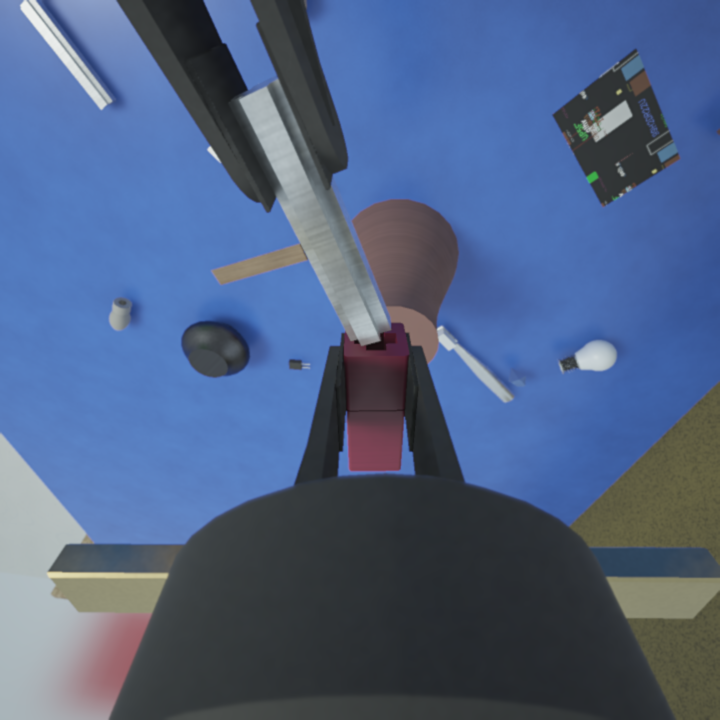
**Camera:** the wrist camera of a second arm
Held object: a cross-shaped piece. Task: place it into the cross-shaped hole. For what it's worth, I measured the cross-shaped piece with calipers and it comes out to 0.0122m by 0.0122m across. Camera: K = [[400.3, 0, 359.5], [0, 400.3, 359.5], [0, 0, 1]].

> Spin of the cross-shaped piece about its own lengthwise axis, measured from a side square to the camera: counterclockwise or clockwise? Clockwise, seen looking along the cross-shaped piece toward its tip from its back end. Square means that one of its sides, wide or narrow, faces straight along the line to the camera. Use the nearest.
Clockwise

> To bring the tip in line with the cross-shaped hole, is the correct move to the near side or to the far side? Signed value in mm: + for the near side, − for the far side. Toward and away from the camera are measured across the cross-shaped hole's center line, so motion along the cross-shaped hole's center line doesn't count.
+0.8

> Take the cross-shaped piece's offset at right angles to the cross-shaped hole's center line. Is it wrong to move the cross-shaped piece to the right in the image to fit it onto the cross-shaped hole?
No

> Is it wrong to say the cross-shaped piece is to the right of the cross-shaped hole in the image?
Yes

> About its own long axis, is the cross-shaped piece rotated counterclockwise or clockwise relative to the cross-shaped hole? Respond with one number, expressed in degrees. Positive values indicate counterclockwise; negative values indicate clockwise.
-3

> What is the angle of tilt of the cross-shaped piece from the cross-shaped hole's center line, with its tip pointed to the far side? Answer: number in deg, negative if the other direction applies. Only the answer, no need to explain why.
+9

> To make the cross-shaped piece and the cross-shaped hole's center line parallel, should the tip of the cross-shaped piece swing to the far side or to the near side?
Near side

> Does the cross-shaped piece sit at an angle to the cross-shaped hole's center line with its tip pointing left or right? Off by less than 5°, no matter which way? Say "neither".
Right

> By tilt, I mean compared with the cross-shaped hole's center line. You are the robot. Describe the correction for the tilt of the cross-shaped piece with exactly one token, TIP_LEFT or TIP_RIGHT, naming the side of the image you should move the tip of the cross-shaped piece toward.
TIP_LEFT

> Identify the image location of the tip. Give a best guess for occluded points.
(370, 329)

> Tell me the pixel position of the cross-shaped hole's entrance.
(375, 338)

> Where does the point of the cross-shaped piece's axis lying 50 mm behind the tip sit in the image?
(290, 155)

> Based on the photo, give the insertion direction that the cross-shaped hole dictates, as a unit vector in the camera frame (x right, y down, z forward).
[0.01, 0.82, 0.58]

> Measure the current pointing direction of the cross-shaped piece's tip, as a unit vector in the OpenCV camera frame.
[0.35, 0.68, 0.64]

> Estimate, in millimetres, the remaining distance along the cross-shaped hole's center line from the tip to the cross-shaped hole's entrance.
2.6 mm

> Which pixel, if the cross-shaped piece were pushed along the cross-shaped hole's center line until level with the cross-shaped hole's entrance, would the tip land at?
(370, 337)
